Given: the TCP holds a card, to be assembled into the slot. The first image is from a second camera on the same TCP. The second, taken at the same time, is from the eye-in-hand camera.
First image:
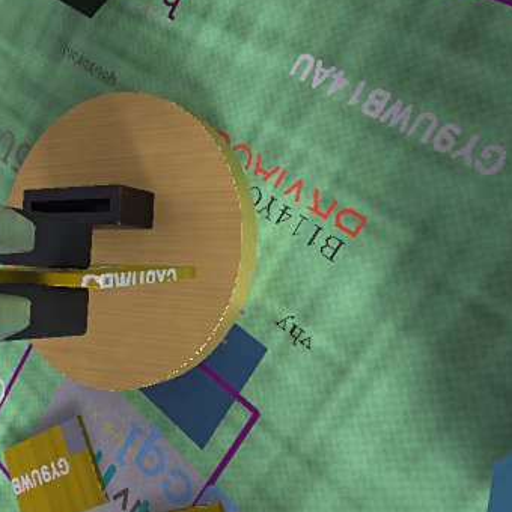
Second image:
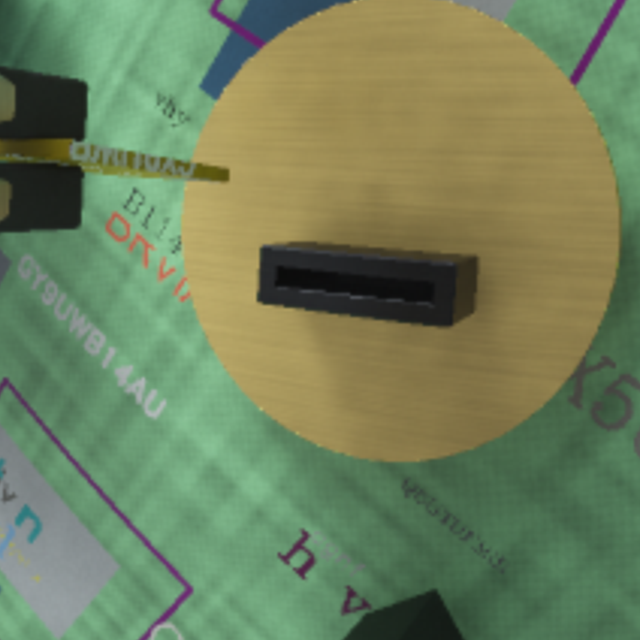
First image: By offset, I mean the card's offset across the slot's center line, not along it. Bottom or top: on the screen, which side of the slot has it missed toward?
bottom
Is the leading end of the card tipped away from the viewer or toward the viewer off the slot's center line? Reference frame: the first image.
away
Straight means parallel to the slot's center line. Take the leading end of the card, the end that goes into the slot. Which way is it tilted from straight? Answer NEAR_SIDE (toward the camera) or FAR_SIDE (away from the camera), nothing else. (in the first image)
FAR_SIDE
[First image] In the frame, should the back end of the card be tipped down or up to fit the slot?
up
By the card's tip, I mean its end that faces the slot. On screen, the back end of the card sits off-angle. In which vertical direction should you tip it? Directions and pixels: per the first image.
Up
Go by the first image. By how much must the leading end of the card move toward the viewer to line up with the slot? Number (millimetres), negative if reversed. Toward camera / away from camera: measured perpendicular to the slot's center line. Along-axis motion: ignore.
-29.5
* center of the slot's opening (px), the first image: (67, 205)
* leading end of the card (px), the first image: (144, 270)
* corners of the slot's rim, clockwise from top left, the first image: (30, 201), (109, 198), (108, 210), (30, 212)
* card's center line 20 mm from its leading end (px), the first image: (84, 274)
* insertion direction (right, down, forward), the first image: [0.52, 0.05, 0.85]
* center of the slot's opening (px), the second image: (350, 285)
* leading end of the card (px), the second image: (165, 172)
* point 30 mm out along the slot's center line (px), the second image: (247, 310)
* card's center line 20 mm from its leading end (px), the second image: (72, 157)
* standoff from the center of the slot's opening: 8.0 mm
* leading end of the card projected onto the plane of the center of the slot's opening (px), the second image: (194, 174)
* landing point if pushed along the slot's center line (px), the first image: (164, 271)
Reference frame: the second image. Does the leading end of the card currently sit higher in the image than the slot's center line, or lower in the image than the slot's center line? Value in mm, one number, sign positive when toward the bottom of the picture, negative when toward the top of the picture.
-18.4
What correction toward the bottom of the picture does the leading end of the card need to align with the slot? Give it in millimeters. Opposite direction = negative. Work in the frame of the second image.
18.4
